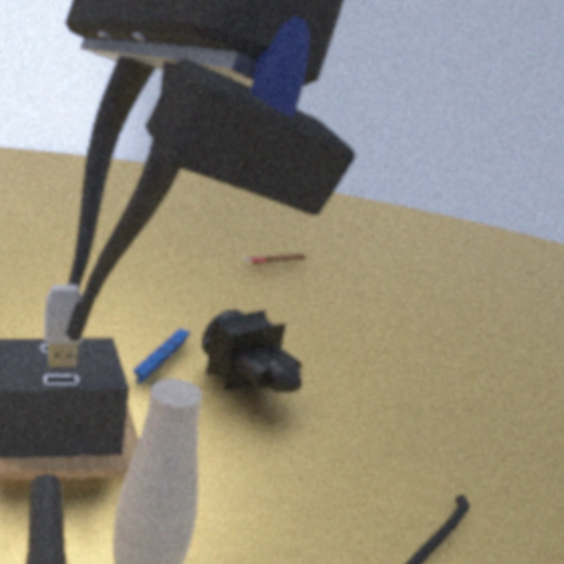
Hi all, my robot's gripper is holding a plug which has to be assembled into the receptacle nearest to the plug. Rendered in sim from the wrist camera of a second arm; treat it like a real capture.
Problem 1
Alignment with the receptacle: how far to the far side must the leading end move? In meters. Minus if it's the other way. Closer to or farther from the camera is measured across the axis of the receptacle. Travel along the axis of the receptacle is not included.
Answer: 0.0001
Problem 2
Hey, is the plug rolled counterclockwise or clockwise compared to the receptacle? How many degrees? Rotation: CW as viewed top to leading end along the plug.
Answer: Can't tell exactly from this view: probably between 6.0° clockwise and 26.0° counterclockwise. A closer look or another angle would help.
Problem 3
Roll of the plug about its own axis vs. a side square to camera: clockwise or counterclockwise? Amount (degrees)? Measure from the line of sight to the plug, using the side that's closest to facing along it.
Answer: Can't tell exactly from this view: somewhere between 8.0° clockwise and 25.0° counterclockwise. A closer look or another angle would help.
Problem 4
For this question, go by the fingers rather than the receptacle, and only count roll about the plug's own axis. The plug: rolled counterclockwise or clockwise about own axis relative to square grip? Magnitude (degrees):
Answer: Can't tell exactly from this view: somewhere between 36.0° clockwise and 4.0° clockwise. A closer look or another angle would help.
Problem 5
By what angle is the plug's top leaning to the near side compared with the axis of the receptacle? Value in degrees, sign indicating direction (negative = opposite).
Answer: 0.0
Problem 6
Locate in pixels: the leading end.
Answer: [62, 364]
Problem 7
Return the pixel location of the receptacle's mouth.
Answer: [61, 379]
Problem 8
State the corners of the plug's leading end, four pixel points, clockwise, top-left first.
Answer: [47, 362], [75, 361], [76, 367], [48, 367]
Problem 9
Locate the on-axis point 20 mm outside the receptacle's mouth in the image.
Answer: [62, 338]
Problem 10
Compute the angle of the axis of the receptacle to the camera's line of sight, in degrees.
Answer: 57.9
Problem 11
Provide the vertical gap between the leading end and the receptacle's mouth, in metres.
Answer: 0.0076
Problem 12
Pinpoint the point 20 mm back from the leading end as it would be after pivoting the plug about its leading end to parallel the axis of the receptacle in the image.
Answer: [63, 322]
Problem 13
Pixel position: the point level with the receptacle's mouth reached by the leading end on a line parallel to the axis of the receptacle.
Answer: [61, 379]
